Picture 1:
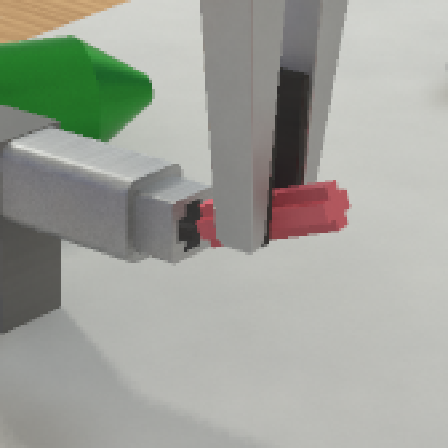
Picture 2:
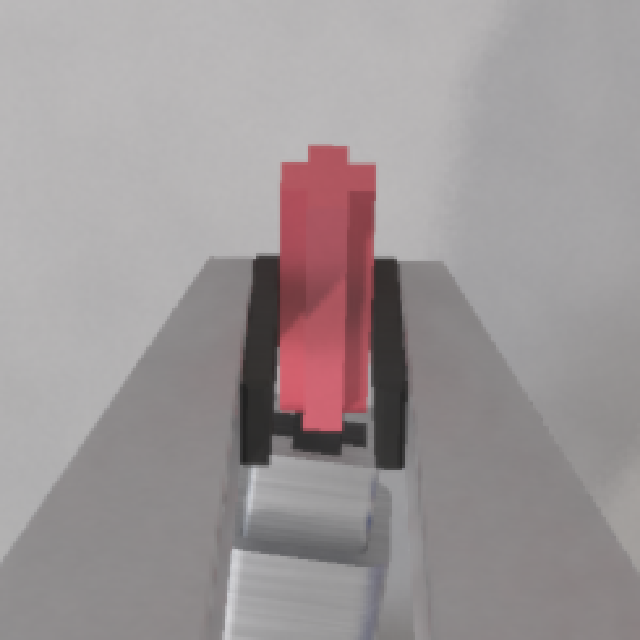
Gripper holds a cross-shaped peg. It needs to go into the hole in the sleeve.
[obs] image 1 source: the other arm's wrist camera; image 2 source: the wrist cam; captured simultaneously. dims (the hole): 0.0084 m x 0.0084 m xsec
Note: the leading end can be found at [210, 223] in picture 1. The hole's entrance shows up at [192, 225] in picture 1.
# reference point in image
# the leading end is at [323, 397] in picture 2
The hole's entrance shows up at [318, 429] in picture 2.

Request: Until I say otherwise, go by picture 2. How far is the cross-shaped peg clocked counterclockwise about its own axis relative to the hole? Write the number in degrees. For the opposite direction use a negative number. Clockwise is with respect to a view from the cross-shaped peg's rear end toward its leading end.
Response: 3
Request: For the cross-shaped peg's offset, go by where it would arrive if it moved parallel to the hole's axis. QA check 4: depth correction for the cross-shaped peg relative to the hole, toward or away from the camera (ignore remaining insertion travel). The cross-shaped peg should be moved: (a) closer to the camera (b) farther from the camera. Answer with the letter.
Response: b
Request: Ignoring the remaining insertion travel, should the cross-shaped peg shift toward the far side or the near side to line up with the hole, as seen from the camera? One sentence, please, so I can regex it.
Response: It should shift toward the far side.
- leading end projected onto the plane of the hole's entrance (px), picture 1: [192, 218]
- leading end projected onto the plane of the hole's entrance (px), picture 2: [317, 436]
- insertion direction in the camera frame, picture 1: [-0.78, -0.22, 0.59]
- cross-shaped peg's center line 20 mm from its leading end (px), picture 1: [312, 209]
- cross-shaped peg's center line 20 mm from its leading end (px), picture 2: [327, 220]
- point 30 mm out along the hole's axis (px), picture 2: [365, 100]
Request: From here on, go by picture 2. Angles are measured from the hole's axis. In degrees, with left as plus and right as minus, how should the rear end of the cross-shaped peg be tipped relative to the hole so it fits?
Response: -5°
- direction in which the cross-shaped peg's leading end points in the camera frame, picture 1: [-0.79, 0.14, 0.60]
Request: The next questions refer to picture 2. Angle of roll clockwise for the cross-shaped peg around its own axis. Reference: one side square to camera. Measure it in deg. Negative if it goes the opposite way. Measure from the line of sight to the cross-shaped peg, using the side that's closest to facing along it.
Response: 0
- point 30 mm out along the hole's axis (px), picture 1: [343, 272]
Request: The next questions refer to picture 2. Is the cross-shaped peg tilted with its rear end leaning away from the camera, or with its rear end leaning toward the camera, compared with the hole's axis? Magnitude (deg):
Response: toward, 20°
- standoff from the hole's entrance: 3.7 mm
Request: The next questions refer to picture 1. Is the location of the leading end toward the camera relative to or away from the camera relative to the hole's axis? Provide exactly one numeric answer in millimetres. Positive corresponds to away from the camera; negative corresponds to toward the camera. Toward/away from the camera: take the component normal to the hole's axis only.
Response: -0.6
